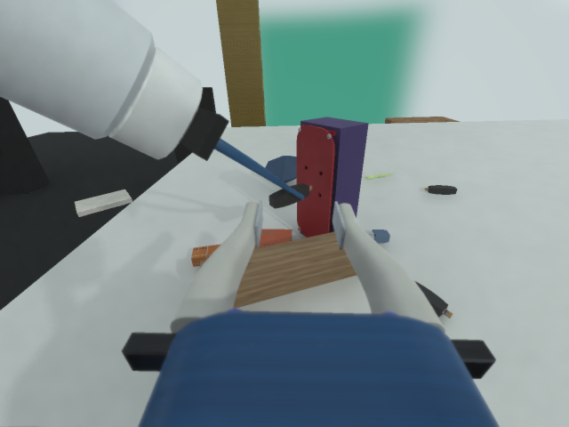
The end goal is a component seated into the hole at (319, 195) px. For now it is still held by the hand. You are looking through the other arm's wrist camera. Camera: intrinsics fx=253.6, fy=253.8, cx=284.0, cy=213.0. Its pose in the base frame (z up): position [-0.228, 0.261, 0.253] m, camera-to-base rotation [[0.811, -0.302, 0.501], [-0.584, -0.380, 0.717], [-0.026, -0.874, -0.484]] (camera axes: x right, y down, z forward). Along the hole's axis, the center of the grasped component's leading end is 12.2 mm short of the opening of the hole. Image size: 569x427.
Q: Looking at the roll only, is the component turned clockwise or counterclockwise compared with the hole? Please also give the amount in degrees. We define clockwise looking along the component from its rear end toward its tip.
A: Hard to tell from this view: somewhere between 28° clockwise and 52° counterclockwise. I'd look again from closer, or from another side.

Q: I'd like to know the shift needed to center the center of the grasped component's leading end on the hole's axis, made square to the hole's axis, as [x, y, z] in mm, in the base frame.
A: [0.0, 0.0, -12.0]

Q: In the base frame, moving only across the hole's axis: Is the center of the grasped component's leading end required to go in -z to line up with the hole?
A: yes

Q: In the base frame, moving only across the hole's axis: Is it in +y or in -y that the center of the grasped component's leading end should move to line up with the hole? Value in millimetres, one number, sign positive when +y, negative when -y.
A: 0.0

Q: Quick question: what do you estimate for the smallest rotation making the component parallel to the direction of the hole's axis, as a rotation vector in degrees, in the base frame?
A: [0, 2, 0]

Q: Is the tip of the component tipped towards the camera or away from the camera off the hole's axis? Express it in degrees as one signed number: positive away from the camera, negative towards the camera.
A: -1

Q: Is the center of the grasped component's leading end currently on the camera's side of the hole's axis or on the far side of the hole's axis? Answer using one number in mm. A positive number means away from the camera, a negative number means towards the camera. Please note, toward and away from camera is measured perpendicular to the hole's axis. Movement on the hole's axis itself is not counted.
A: -6.2

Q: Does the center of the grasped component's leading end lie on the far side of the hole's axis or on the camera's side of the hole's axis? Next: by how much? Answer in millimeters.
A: 6.2 mm to the camera's side

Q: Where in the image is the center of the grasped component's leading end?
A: (311, 187)

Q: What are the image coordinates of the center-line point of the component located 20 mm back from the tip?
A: (295, 193)

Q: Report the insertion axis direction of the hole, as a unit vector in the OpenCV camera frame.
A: [0.81, -0.30, 0.50]

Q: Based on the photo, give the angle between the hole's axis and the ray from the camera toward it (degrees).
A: 51

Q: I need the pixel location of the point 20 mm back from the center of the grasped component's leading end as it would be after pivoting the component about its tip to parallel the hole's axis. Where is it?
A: (295, 192)

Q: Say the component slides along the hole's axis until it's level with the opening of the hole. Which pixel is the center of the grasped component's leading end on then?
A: (320, 184)
